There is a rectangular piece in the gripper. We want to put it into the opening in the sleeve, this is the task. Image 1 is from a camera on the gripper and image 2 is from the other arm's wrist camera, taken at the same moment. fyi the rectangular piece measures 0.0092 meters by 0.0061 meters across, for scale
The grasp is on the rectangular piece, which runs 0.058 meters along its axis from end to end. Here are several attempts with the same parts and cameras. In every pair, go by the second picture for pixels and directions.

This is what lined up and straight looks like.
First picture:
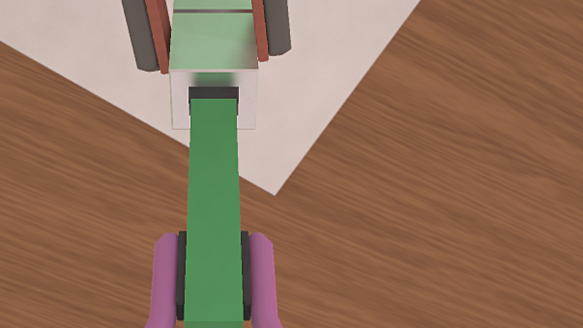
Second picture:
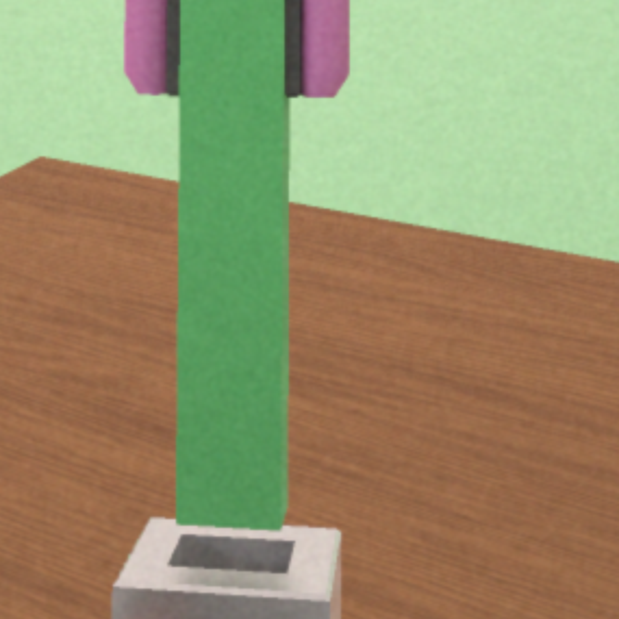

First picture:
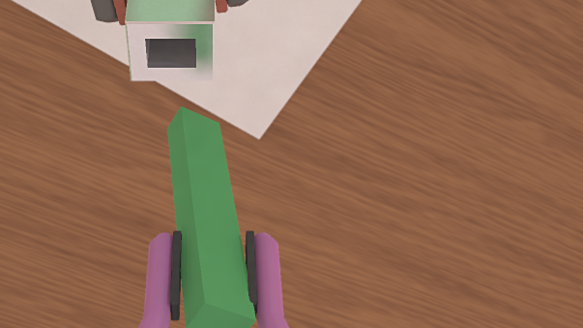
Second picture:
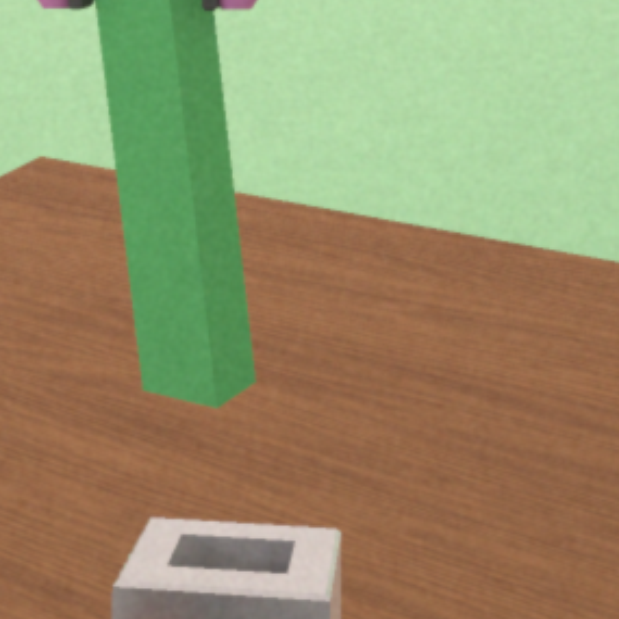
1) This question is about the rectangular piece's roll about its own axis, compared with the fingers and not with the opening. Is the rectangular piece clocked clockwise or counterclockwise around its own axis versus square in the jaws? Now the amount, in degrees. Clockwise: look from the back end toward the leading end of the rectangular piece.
30° clockwise
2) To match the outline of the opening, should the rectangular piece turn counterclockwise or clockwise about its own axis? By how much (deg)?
30° counterclockwise
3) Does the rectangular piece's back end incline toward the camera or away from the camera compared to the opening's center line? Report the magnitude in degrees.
9° toward
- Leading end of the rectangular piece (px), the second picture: (199, 386)

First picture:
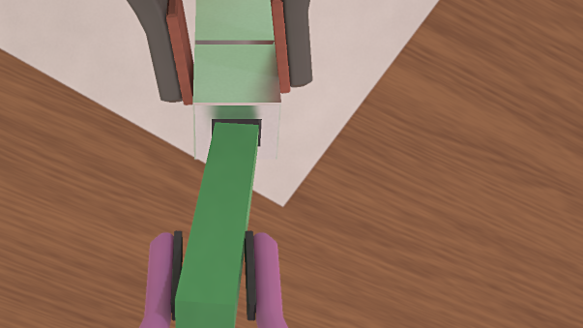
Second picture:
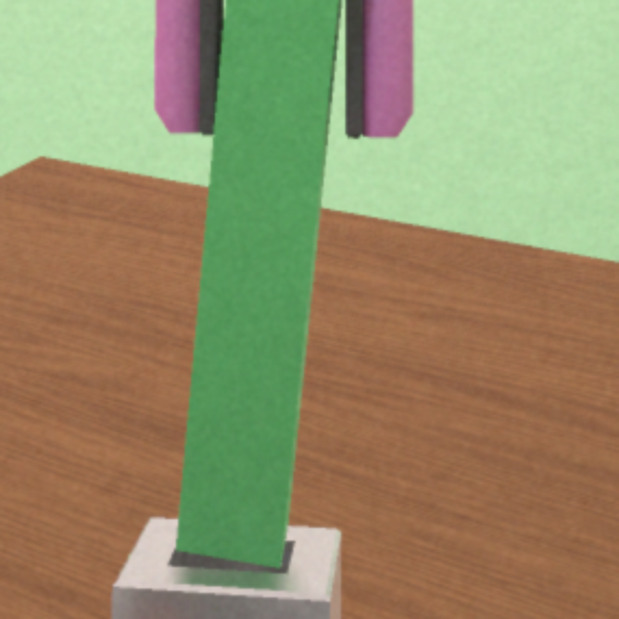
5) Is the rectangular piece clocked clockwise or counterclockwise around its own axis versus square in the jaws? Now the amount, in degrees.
1° clockwise
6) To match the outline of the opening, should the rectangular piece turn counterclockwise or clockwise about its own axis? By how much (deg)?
0°
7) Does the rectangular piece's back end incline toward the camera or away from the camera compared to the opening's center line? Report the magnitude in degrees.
10° toward
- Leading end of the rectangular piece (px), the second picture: (232, 539)
